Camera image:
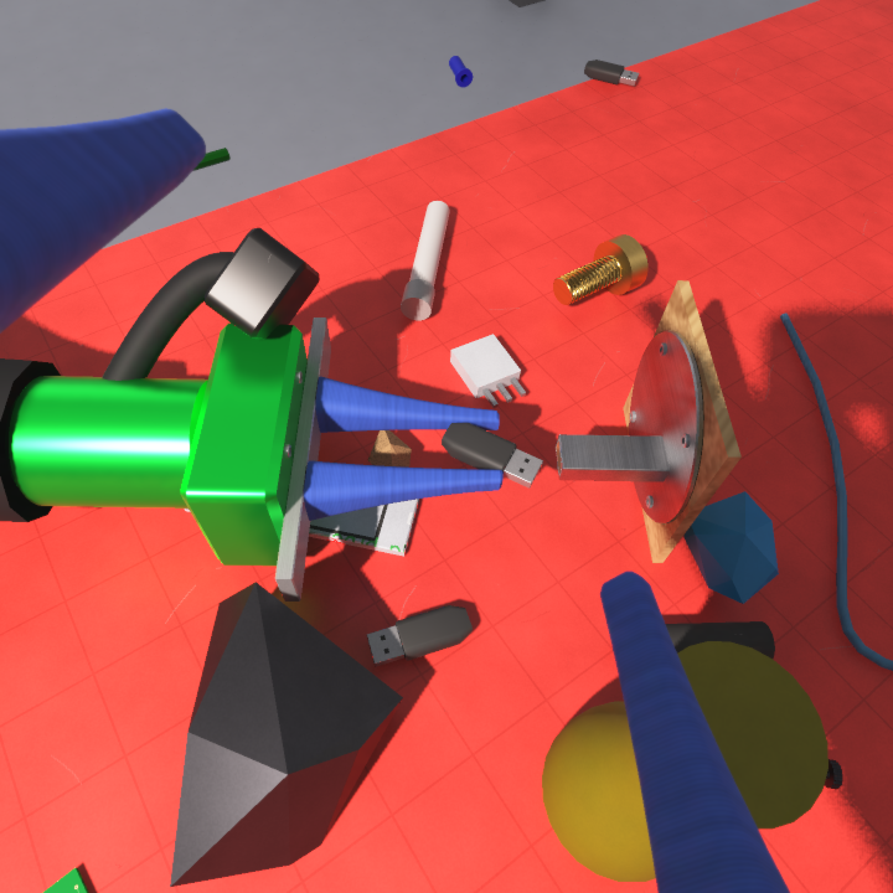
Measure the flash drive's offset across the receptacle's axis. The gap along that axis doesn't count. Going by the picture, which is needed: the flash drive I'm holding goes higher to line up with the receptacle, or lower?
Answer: higher
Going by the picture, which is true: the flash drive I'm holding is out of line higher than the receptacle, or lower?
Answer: lower
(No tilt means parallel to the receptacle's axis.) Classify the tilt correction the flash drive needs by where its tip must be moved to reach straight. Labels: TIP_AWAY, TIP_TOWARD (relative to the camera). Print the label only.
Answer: TIP_AWAY
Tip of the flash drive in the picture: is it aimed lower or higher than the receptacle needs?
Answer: lower
